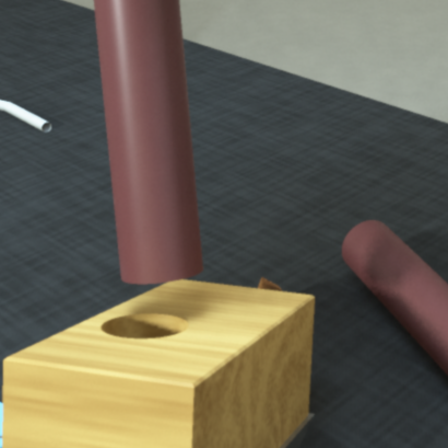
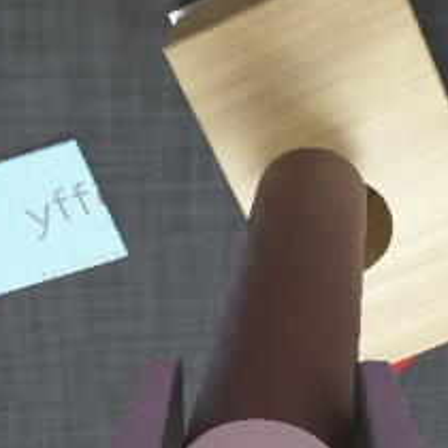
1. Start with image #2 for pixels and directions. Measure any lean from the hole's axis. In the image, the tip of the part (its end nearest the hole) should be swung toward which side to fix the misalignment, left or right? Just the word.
left

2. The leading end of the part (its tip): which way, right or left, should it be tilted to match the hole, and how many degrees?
Left, 6°

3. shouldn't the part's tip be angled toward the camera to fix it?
no

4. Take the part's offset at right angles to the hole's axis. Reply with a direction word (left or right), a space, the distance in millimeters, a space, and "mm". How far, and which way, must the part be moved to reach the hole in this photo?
right 5 mm

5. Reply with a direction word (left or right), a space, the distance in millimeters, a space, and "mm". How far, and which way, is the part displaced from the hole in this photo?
left 5 mm

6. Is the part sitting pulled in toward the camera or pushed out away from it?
Pulled in toward the camera, 11 mm.

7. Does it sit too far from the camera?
No.
